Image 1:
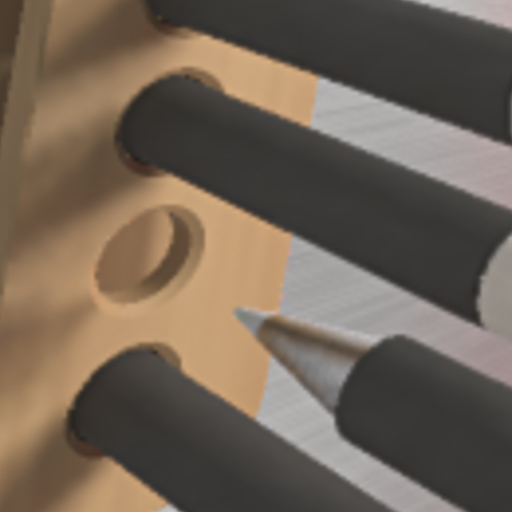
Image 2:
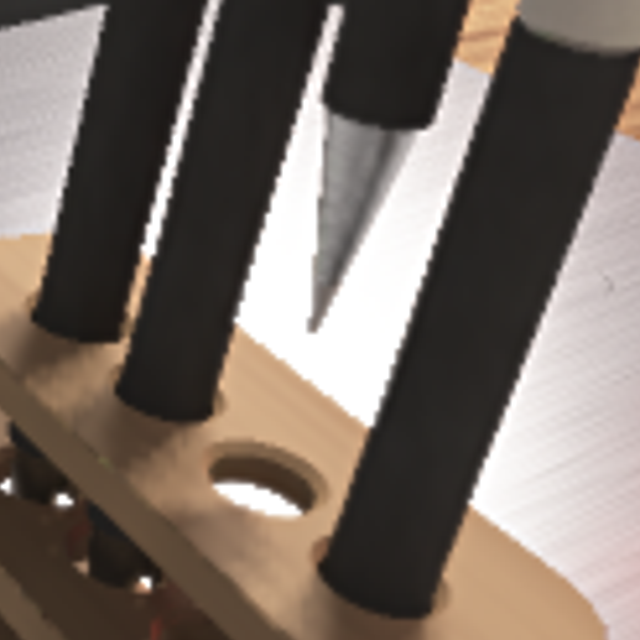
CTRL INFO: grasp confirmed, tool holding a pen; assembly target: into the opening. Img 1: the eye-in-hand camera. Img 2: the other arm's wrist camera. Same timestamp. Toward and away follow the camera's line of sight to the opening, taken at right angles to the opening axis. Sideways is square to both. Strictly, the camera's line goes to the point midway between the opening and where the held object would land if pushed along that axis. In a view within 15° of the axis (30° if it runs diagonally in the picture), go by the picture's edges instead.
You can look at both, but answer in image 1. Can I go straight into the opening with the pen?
Yes. It's lined up and straight, so slide it straight in.
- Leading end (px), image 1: [237, 311]
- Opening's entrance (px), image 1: [150, 260]
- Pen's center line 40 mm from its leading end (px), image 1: [482, 444]
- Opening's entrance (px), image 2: [265, 476]
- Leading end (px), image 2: [312, 333]
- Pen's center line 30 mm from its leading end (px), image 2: [389, 62]
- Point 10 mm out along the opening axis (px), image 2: [289, 398]
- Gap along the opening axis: 18.1 mm
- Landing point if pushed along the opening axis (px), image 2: [266, 476]
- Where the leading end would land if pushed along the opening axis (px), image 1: [150, 261]
